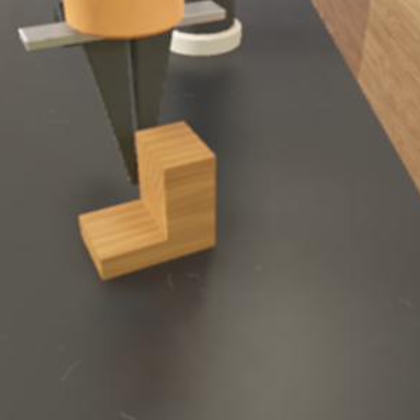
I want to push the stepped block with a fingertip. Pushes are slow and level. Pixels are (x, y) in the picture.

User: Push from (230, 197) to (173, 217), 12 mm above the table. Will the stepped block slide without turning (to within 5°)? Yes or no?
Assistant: Yes
